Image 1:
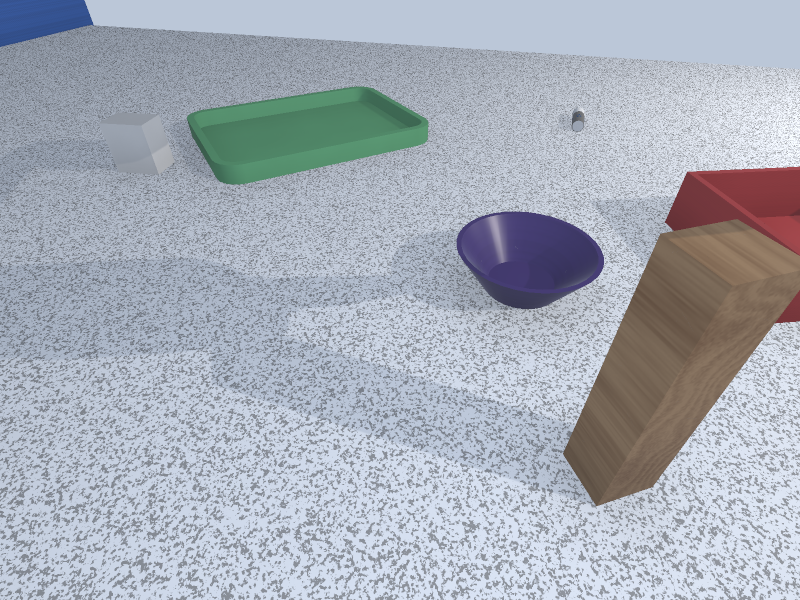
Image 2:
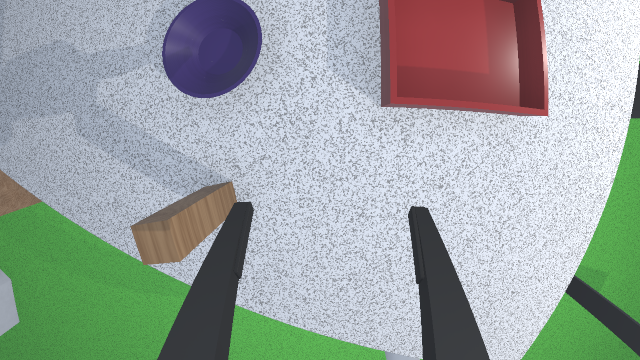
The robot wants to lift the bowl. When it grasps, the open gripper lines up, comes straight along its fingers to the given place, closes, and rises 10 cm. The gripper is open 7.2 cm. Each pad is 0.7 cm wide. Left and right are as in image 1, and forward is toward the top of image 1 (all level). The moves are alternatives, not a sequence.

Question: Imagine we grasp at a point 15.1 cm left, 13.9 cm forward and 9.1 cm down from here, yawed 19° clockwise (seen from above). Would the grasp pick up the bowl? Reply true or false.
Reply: false

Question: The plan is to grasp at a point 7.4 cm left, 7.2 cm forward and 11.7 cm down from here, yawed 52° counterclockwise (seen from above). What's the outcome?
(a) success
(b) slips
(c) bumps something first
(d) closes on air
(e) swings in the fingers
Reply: d

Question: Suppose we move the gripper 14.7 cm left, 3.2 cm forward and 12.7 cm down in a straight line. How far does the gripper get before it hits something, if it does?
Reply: About 10.3 cm

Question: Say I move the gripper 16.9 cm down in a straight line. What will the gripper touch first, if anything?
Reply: The table
